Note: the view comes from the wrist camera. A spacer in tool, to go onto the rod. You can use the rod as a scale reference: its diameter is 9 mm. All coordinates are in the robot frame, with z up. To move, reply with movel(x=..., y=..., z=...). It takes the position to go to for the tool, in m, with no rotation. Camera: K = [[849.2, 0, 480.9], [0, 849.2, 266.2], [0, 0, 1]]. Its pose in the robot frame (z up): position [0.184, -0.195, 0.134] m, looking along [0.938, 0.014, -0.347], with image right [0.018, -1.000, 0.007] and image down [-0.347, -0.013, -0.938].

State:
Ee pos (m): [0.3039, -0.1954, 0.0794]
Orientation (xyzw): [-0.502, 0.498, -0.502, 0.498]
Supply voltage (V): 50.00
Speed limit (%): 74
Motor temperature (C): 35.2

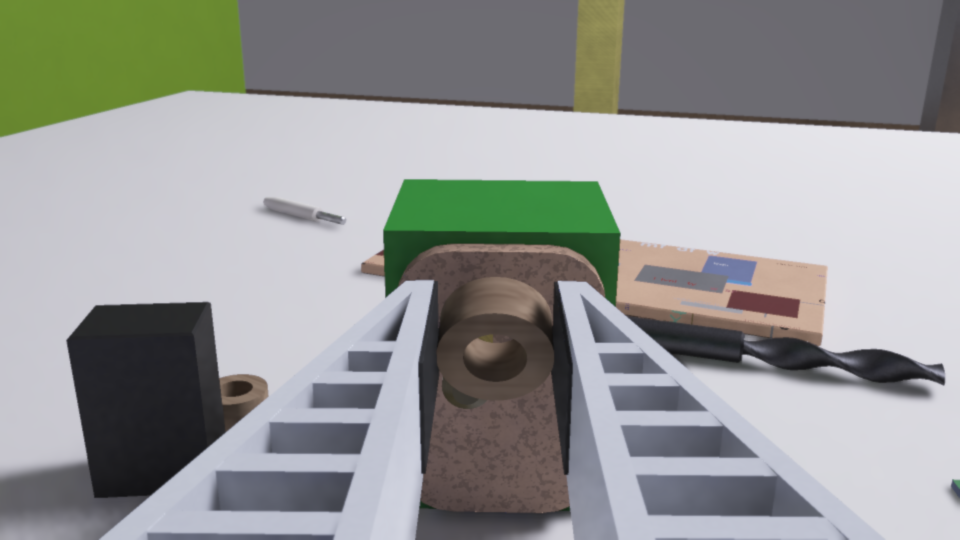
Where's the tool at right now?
[0.3039, -0.1954, 0.0794]
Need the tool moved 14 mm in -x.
movel(x=0.2899, y=-0.1954, z=0.0794)
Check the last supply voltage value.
50.00 V
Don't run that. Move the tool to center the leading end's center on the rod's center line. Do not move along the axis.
movel(x=0.3039, y=-0.1905, z=0.0619)
